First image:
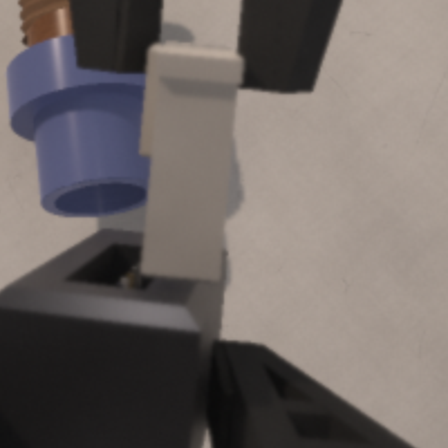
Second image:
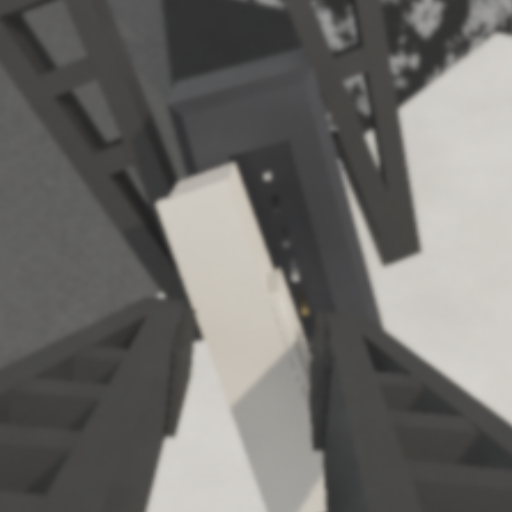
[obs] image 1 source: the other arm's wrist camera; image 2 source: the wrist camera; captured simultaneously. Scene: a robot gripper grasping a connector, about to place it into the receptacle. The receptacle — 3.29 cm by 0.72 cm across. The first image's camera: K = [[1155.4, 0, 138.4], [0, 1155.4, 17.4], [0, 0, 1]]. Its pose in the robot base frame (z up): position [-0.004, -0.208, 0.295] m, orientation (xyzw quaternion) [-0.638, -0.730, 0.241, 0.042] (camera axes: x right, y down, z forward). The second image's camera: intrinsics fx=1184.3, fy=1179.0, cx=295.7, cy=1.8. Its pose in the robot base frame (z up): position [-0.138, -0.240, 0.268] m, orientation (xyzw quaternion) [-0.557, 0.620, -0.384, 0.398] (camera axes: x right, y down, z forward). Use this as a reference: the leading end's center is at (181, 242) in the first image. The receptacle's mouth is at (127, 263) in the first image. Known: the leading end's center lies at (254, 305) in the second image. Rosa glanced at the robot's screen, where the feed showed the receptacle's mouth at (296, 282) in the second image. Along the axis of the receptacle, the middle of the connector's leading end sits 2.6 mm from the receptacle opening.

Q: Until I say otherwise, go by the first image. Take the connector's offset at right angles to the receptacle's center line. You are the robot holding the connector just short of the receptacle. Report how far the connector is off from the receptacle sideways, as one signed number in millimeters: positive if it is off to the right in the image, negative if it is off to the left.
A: +5 mm
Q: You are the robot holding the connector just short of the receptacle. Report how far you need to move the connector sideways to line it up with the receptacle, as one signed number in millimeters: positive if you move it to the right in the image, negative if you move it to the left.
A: -5 mm
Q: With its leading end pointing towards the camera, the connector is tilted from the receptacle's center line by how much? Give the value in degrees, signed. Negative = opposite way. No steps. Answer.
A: -6
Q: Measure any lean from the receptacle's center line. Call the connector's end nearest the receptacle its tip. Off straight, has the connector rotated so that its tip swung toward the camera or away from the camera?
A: Away from the camera
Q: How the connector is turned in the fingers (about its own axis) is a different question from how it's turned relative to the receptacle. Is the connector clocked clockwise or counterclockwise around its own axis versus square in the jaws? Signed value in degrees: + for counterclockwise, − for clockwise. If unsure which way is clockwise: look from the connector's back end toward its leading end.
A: 25
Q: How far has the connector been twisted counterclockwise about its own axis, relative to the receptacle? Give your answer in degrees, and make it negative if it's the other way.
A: 4
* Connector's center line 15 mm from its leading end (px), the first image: (195, 91)
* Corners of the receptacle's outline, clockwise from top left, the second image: (228, 156), (288, 139), (362, 405), (302, 421)
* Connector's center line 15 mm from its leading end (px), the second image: (250, 343)
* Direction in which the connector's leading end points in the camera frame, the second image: [-0.01, 0.00, 1.00]
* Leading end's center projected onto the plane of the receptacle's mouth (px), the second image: (254, 297)
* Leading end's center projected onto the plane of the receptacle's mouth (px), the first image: (178, 268)
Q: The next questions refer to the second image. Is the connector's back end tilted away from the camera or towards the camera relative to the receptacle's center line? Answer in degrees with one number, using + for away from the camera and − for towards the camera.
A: -5
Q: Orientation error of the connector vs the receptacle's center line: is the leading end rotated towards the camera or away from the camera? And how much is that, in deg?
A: Away, 5°
